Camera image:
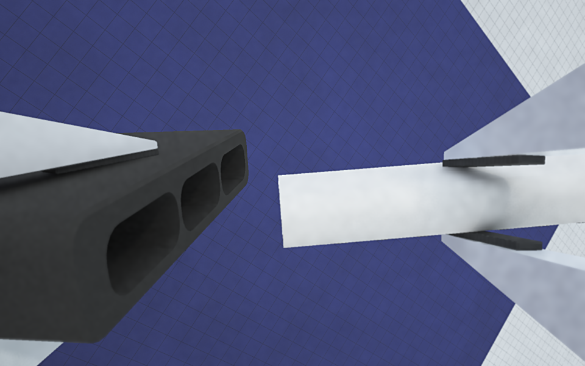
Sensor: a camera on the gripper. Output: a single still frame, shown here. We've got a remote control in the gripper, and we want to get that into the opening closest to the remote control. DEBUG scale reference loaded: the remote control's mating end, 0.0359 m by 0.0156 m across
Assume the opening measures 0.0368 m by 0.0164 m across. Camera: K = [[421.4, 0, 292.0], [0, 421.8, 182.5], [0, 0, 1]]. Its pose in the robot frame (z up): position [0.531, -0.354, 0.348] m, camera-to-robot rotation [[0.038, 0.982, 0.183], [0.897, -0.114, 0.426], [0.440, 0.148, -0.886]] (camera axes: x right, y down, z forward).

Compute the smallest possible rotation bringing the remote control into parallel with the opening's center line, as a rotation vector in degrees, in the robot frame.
[11, 1, -2]

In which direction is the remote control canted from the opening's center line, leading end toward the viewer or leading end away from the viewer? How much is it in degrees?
toward, 10°

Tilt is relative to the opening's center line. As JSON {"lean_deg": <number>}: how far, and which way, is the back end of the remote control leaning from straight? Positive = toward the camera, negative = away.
{"lean_deg": -10}

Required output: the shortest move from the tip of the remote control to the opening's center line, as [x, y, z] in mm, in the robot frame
[-3.4, 3.7, -5.4]

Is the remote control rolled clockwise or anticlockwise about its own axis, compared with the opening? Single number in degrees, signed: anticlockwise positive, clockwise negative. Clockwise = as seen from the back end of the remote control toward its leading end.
-1

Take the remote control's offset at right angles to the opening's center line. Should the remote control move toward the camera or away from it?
away

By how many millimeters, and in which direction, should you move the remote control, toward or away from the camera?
6 mm away from the camera

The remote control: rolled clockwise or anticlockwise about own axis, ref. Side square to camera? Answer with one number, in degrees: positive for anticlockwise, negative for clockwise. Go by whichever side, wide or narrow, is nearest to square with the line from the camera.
17

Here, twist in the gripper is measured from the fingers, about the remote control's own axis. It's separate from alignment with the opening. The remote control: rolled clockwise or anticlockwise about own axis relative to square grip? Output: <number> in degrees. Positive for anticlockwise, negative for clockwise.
13

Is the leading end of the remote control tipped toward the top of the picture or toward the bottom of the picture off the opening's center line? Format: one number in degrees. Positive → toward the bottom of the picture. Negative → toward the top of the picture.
4

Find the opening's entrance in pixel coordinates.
[203, 194]

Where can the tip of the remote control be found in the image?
[280, 208]

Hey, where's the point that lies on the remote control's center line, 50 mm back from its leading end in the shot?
[438, 195]

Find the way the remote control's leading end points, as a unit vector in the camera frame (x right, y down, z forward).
[-1.00, 0.08, -0.03]

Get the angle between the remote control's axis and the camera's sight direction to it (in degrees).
90°

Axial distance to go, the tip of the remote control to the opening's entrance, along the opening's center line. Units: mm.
27 mm

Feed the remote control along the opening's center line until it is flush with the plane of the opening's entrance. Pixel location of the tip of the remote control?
[196, 208]

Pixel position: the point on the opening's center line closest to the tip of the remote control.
[283, 193]

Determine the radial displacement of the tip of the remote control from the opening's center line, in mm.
7 mm
